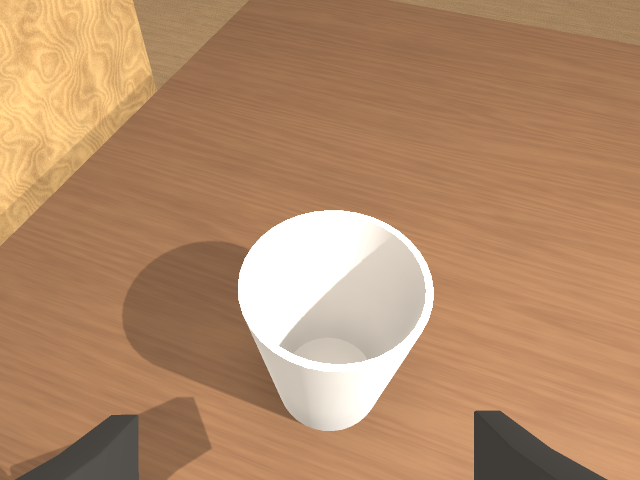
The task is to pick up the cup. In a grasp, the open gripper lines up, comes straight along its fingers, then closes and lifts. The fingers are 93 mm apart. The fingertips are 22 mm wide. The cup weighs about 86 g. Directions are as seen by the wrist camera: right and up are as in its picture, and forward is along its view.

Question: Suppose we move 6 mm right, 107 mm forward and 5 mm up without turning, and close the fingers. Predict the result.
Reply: It's held firmly, and lifts cleanly.

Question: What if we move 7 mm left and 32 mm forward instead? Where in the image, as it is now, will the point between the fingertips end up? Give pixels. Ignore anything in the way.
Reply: [288, 412]

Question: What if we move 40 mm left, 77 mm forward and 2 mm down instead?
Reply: [220, 381]

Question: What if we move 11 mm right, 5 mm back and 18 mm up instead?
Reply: [347, 393]

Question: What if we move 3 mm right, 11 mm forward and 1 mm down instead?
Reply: [317, 440]

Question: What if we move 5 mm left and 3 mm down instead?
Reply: [290, 462]

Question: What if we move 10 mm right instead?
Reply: [342, 452]
